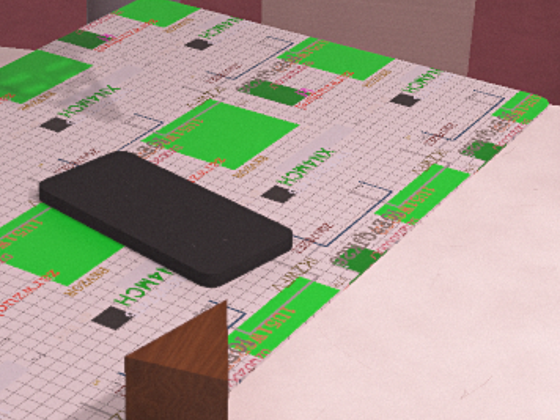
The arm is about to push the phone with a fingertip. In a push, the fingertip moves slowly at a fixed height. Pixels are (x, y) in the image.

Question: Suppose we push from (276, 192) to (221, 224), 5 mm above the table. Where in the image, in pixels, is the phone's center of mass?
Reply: (162, 214)

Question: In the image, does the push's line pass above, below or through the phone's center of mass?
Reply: Below it

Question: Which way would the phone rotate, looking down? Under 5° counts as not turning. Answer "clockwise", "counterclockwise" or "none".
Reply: clockwise
